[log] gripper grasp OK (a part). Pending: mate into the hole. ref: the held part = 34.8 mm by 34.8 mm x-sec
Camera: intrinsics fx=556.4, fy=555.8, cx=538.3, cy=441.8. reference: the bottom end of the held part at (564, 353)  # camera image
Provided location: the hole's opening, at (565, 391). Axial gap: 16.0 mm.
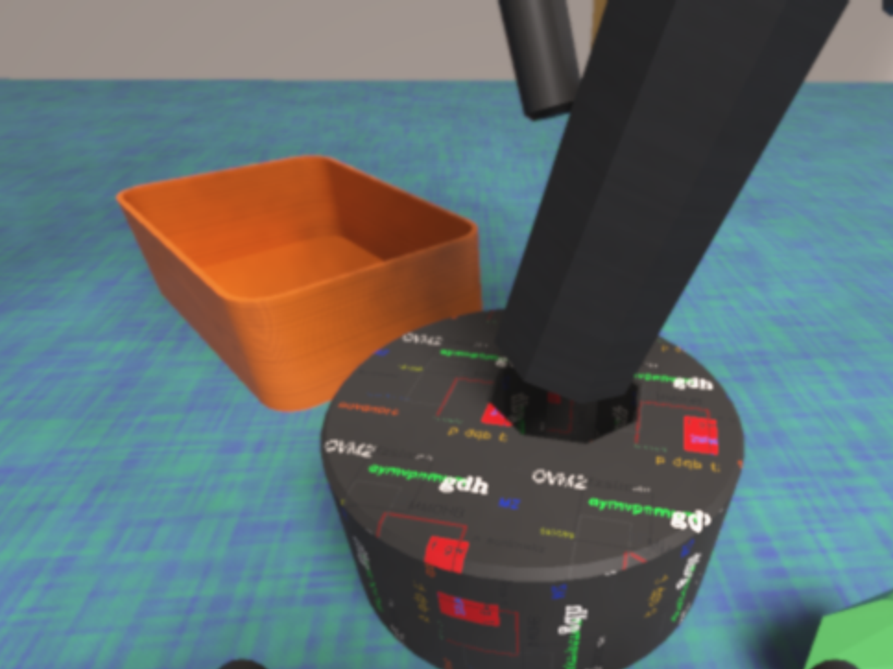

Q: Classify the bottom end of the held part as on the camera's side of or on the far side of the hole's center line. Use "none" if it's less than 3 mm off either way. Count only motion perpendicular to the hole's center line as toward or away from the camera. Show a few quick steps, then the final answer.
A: Tip at (564, 353), hole at (565, 391)
Gap along the axis ≈ 16.0 mm
Pushed straight in, it lands at (561, 402)
Its miss has a component of 11.1 px towards the camera
Scale that way ≈ 2.15 px/mm
Offset = 11.1 / 2.15 = 5.2 mm
Answer: Camera's side
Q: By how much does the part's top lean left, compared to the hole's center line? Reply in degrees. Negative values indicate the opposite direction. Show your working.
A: Tip at (564, 353)
50 mm back along its center line: (652, 154)
If it were straight, that would be at (576, 136)
The difference has a component of 77.6 px right
At about 5.1 px/mm, that's 77.6 / 5.1 = 15.2 mm
Its top leans asin(15.2 / 50) = 18° that way, so its tip points left
Answer: -18
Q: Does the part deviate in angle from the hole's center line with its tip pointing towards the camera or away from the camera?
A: Away
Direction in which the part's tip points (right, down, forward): [-0.32, 0.68, 0.67]
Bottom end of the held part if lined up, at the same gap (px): (568, 342)
